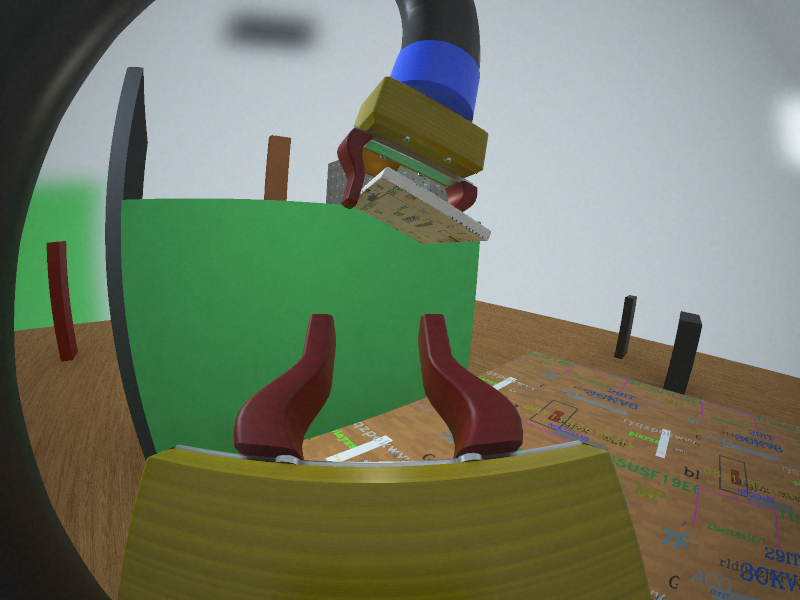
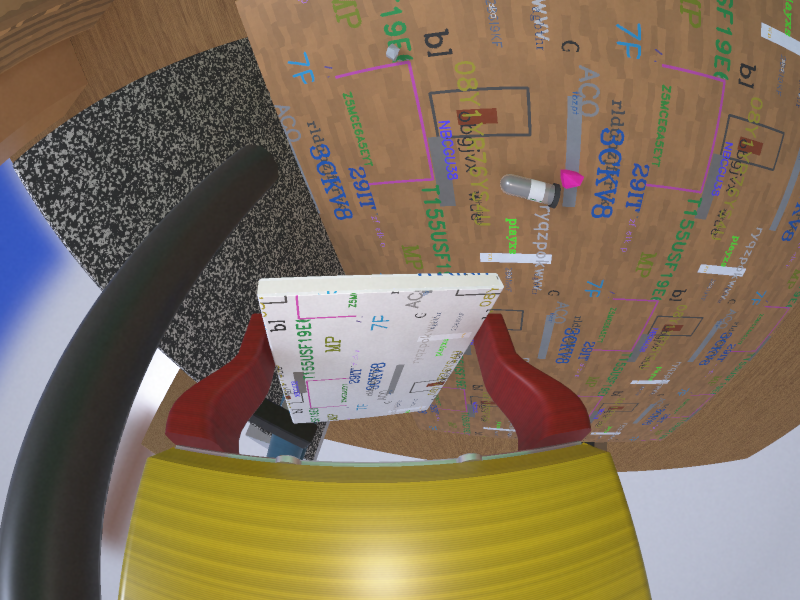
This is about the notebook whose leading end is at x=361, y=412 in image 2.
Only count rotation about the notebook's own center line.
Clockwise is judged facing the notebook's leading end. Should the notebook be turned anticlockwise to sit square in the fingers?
Yes

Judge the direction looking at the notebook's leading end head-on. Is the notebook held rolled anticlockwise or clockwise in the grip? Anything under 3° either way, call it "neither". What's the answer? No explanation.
Clockwise

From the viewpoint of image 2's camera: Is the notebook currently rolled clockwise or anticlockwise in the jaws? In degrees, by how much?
9° anticlockwise

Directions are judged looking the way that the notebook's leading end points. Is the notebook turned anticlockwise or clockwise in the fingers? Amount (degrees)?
9° anticlockwise
